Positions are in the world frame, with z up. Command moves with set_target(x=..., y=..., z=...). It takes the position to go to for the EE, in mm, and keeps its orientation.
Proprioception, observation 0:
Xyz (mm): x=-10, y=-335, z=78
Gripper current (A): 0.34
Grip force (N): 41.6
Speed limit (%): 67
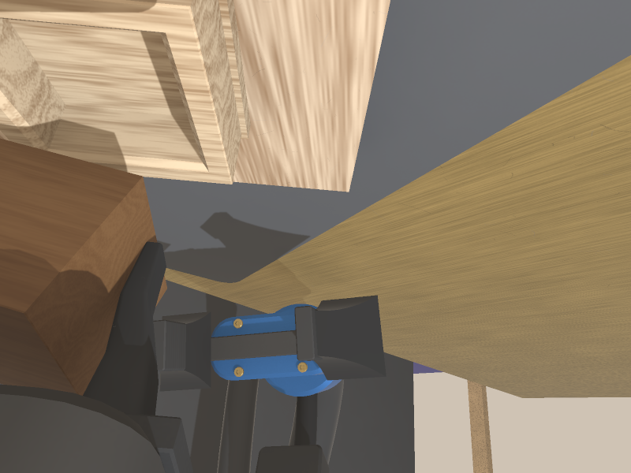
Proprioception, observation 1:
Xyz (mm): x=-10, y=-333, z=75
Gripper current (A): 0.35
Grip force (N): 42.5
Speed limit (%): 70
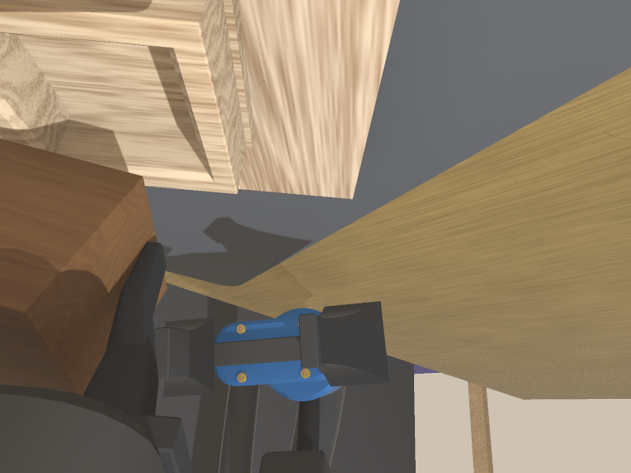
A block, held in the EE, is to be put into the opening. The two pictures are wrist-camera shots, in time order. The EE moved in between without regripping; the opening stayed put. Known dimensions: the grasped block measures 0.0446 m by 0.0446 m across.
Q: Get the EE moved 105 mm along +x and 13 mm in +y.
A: set_target(x=95, y=-320, z=75)
